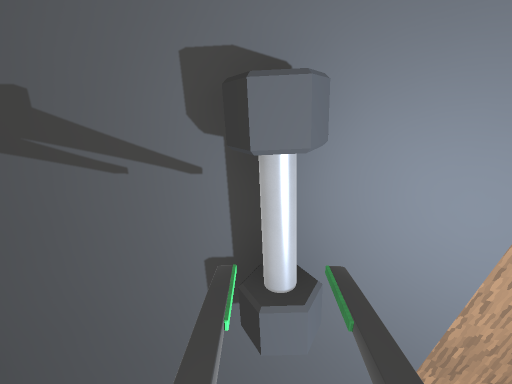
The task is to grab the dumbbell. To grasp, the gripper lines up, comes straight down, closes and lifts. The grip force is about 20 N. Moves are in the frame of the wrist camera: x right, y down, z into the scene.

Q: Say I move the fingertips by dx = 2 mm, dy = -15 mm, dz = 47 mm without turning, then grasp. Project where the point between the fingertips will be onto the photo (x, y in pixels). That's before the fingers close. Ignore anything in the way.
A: (276, 222)

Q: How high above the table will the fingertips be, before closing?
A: 44 mm

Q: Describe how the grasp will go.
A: The fingers miss it, and close on air.

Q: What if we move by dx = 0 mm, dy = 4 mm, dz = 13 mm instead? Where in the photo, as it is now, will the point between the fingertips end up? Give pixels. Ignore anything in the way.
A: (278, 268)

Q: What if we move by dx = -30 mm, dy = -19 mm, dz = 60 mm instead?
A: (226, 213)

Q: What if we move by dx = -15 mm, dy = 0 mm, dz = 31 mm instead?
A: (248, 252)
